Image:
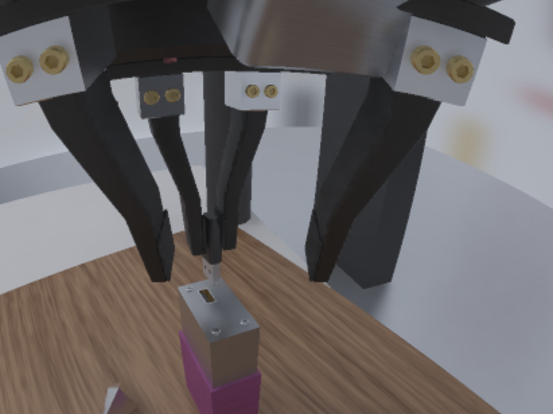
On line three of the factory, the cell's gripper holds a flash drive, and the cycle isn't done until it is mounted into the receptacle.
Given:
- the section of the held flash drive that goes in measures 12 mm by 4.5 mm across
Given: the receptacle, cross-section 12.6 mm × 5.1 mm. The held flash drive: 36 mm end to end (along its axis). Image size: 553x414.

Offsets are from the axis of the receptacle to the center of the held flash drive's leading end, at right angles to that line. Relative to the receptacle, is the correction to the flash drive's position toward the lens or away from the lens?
Toward the lens
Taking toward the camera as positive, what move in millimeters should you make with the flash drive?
4 mm
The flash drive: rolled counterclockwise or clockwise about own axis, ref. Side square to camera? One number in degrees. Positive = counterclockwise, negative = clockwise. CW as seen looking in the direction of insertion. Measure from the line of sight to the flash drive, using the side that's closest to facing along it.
25.1
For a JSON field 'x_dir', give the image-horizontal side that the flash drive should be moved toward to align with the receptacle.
left
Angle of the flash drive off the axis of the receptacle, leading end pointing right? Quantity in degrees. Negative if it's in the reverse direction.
-0.5
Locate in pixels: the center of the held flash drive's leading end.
[211, 277]
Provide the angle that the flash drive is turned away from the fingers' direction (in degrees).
2.1°
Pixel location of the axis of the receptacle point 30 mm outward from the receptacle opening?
[204, 246]
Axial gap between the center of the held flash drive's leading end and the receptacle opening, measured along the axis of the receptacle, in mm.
9 mm
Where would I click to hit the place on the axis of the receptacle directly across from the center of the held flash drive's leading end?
[206, 282]
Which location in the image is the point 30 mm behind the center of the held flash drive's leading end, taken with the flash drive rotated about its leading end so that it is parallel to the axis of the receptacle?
[209, 226]
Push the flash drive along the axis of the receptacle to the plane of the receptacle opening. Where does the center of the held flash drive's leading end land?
[212, 291]
